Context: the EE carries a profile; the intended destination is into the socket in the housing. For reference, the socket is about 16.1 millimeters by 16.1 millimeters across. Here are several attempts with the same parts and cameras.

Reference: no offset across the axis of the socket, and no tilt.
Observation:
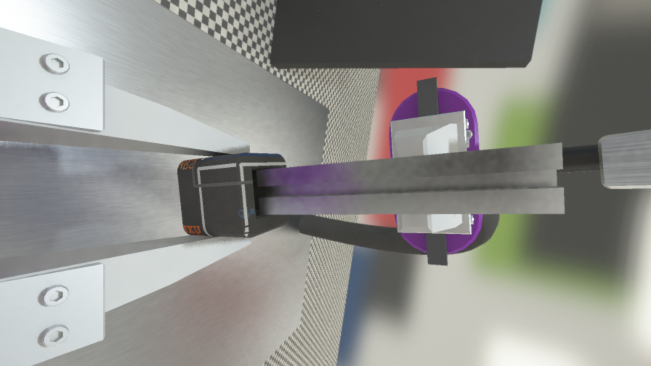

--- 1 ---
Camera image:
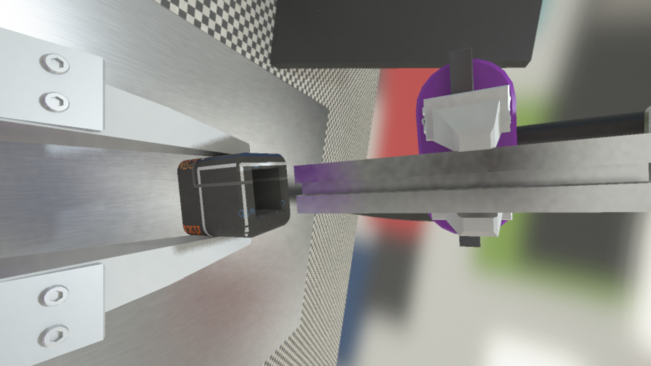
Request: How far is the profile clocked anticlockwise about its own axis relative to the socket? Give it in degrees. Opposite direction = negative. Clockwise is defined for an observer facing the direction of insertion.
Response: 0
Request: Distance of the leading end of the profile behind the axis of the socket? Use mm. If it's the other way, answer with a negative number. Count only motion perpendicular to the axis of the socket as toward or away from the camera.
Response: 0.0
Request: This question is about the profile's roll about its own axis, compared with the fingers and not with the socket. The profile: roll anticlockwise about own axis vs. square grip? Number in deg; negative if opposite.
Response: -7
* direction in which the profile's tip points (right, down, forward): [-0.90, 0.05, 0.43]

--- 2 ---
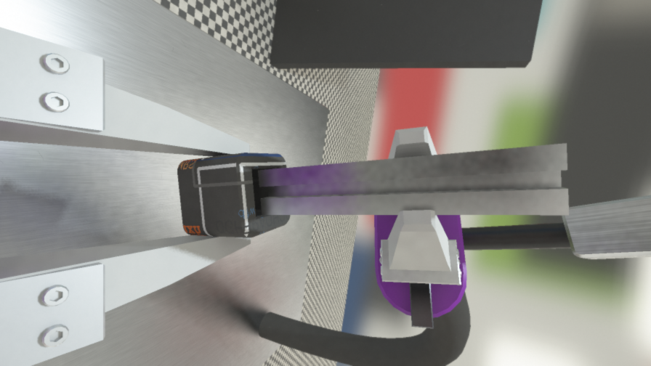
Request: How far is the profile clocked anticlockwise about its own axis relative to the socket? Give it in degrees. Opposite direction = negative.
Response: 0
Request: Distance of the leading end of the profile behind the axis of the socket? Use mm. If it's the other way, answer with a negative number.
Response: +0.1
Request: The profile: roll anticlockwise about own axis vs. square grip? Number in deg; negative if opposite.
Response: +22
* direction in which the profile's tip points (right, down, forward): [-0.90, 0.05, 0.44]

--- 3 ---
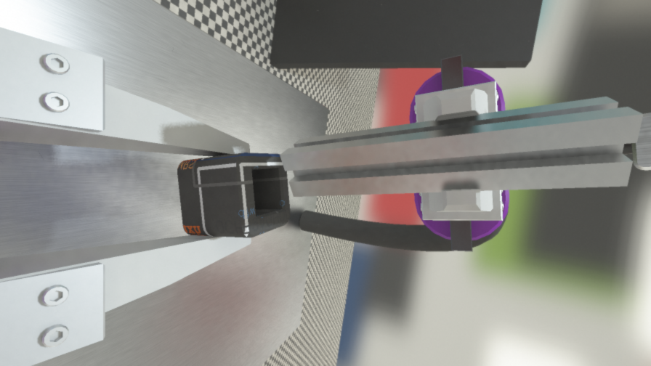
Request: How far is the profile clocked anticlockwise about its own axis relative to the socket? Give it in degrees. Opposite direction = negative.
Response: +23
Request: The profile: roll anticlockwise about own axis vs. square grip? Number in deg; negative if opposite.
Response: +23
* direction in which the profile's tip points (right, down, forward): [-0.90, 0.05, 0.44]

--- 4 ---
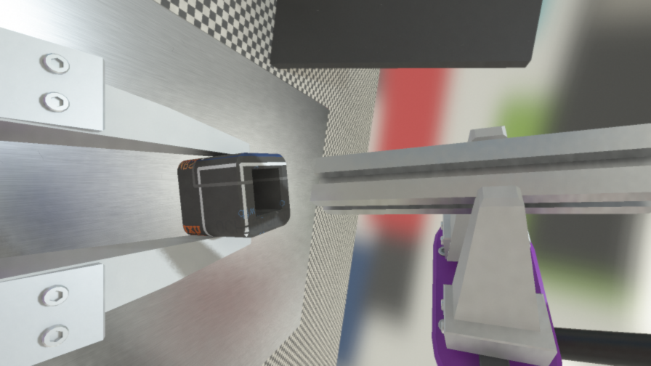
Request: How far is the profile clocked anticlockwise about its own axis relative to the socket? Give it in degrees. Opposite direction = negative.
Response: -26
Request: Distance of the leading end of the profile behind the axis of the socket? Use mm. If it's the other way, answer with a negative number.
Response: +3.4
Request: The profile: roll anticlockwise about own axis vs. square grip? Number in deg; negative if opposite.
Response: +22
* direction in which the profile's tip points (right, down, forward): [-0.90, 0.05, 0.43]

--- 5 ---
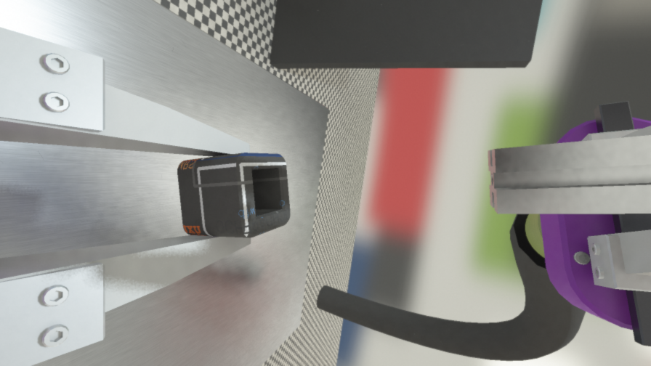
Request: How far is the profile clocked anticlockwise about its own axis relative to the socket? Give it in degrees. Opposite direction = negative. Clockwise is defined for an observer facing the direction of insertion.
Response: 0
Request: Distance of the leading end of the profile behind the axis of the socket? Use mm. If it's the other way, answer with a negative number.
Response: +0.3
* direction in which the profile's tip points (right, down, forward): [-0.90, 0.05, 0.43]

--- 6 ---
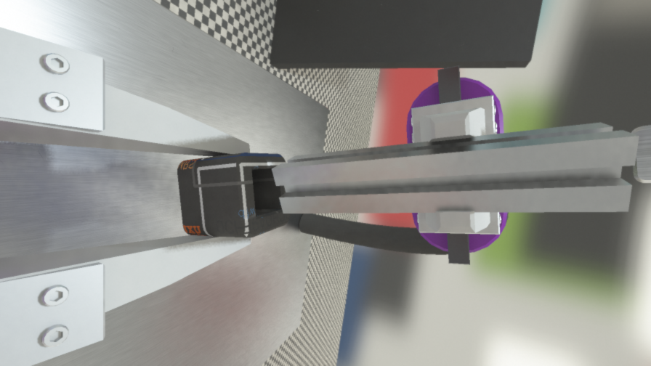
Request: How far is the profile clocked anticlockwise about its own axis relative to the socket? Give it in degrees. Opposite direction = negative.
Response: +16
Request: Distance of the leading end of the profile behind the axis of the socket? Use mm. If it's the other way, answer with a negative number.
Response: -3.0
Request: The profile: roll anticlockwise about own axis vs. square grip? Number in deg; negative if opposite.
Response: +16
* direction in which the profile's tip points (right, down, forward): [-0.90, 0.05, 0.43]

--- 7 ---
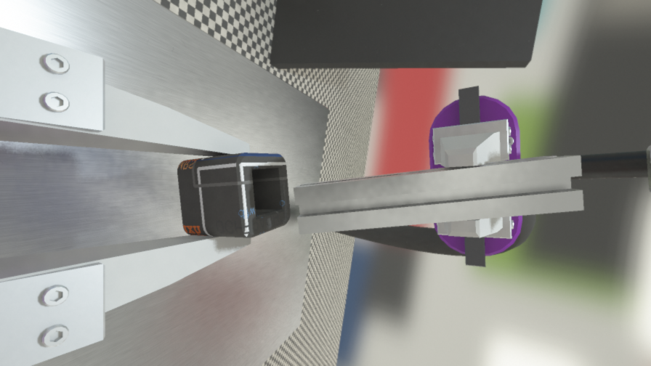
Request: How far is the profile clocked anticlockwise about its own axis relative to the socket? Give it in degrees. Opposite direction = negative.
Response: +2
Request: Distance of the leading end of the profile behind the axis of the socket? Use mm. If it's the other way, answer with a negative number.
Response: +0.8
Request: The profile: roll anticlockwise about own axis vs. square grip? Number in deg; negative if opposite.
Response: +1
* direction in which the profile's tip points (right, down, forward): [-0.98, 0.11, 0.16]
